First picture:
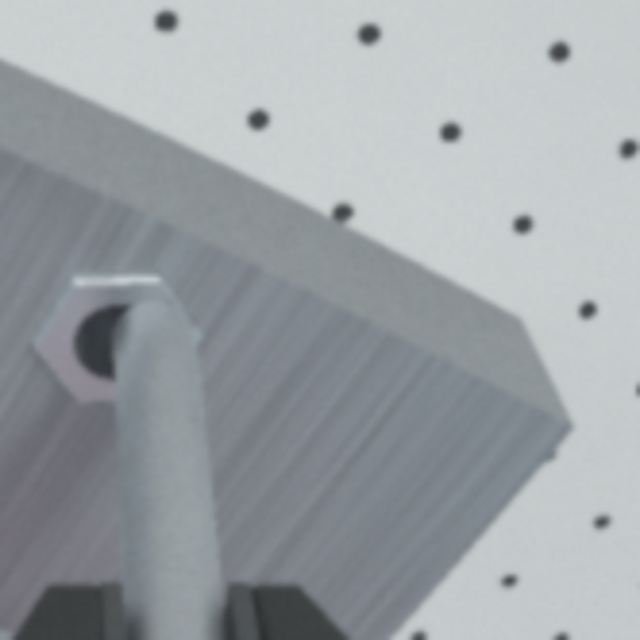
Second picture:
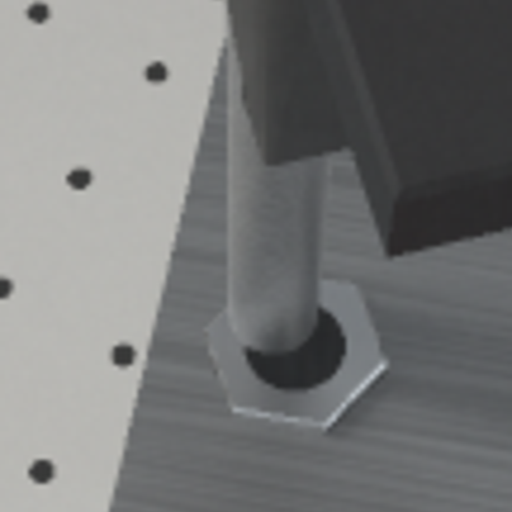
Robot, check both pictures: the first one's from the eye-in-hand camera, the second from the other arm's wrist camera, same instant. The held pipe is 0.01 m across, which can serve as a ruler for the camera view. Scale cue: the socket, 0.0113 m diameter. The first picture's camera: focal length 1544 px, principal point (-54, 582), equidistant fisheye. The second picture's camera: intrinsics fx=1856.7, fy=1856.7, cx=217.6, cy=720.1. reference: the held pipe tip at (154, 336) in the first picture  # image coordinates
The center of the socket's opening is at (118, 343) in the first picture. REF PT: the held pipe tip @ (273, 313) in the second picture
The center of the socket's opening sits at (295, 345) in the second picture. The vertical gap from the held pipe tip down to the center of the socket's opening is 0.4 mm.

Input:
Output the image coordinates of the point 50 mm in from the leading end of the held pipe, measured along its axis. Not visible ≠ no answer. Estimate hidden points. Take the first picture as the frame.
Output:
(172, 614)

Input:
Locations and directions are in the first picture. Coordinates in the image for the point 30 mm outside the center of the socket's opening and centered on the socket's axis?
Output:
(135, 493)

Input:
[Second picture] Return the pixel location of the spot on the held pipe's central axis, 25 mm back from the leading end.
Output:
(278, 194)

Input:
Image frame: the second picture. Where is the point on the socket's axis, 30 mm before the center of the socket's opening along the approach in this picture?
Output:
(298, 193)

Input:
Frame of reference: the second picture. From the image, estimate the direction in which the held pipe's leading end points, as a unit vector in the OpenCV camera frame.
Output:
[0.01, 0.26, 0.97]

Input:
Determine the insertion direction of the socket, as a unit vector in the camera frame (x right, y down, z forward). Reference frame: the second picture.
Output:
[0.03, 0.29, 0.96]

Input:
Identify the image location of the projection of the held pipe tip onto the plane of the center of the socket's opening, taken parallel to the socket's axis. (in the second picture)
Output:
(273, 314)

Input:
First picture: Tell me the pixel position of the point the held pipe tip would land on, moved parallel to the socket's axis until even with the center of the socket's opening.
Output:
(154, 334)

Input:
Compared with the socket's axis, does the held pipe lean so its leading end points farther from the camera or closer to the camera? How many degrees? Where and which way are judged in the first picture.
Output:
0°

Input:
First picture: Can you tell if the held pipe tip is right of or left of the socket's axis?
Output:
right

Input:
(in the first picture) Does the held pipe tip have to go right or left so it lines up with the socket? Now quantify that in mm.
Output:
left, 4.5 mm

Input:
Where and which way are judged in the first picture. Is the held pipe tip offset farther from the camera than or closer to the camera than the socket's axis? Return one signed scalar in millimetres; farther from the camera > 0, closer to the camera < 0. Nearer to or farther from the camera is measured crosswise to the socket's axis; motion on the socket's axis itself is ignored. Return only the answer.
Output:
-0.6

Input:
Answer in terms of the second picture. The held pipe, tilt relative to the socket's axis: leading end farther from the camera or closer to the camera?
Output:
farther

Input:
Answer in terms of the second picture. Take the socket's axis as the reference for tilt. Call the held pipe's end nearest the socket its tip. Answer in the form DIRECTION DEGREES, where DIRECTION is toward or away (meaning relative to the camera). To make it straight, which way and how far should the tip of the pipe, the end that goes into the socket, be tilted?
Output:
toward 2

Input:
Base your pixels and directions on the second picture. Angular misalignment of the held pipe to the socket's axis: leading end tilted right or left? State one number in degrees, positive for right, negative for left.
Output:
-1

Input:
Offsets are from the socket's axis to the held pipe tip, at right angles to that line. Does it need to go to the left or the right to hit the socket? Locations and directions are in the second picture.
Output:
right

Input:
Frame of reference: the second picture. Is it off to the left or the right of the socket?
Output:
left

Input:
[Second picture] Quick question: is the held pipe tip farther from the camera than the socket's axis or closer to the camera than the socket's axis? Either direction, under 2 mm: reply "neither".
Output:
farther

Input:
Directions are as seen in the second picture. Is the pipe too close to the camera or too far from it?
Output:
Too far
